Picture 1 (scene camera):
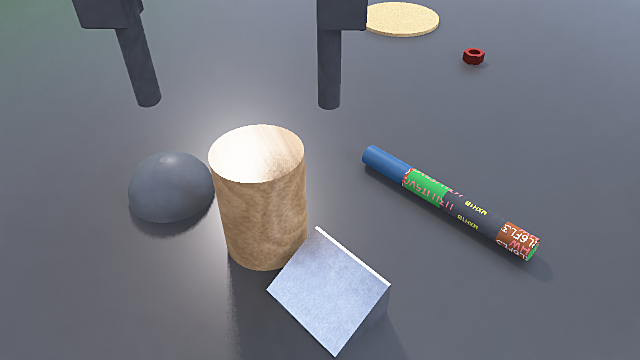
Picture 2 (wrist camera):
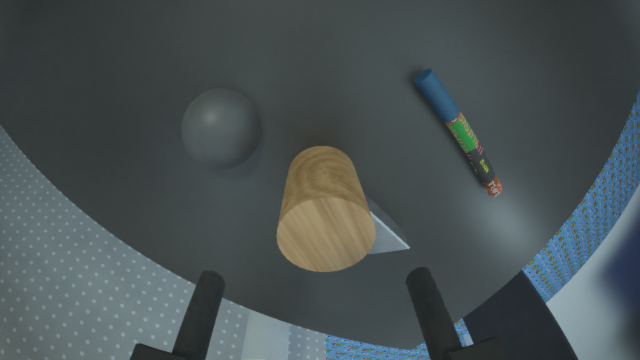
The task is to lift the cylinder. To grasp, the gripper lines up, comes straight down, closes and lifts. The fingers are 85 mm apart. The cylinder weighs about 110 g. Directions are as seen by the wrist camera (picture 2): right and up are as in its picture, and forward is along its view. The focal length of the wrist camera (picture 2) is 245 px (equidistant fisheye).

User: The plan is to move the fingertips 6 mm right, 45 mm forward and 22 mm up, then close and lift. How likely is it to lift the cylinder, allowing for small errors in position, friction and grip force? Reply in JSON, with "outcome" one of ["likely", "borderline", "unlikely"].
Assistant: {"outcome": "likely"}

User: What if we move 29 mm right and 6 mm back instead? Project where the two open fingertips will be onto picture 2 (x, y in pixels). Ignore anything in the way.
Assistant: [284, 290] and [464, 274]

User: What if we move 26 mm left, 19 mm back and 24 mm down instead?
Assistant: [169, 333] and [355, 348]
